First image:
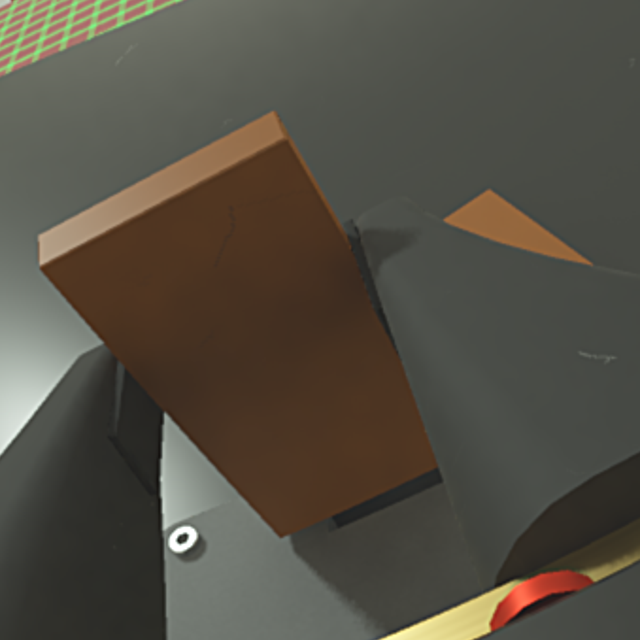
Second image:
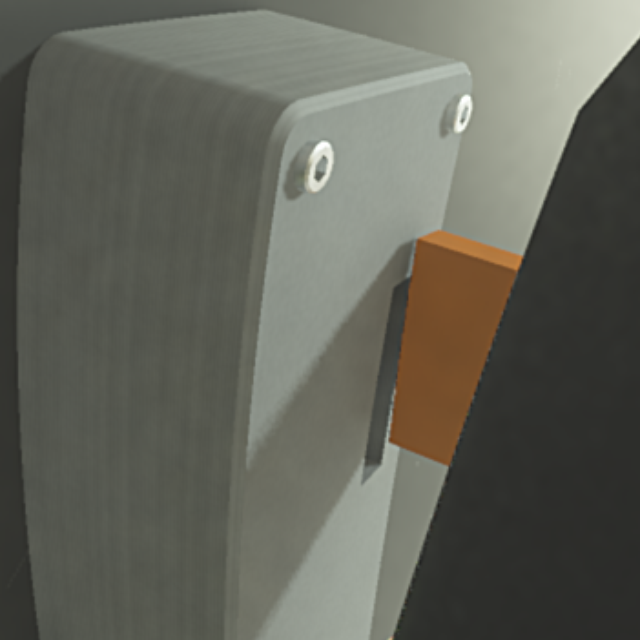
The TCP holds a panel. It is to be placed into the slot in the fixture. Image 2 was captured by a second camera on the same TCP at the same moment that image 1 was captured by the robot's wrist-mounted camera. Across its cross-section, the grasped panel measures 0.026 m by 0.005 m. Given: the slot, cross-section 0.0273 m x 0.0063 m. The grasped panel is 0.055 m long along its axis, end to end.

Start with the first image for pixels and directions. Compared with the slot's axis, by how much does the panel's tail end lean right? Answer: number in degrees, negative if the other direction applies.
-3
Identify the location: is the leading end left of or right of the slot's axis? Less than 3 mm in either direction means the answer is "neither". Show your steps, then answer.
Leading end at (367, 483), slot at (420, 471)
Gap along the axis ≈ 2.0 mm
Pushed straight in, it lands at (372, 492)
Its miss has a component of 51.6 px left
Scale that way ≈ 7.79 px/mm
Offset = 51.6 / 7.79 = 6.6 mm
Final answer: left
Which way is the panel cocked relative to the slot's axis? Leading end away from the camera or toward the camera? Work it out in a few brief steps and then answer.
If it were straight, the panel would be seen about 42° from end-on
It's seen about 37° from end-on
Its tail end leans 42 - 37 = 5° toward the camera, so its leading end points away from the camera
Final answer: away
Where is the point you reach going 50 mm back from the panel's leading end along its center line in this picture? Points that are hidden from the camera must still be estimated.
(180, 223)
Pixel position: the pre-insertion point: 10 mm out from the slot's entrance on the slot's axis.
(396, 424)
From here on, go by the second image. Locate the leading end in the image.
(410, 338)
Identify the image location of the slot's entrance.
(386, 382)
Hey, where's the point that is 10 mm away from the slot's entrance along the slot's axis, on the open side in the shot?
(461, 410)
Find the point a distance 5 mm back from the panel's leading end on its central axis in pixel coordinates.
(447, 351)
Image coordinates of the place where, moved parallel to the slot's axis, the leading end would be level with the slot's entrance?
(395, 332)
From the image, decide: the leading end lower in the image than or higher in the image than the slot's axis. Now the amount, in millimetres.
higher, 6.0 mm
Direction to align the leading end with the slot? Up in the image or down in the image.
down
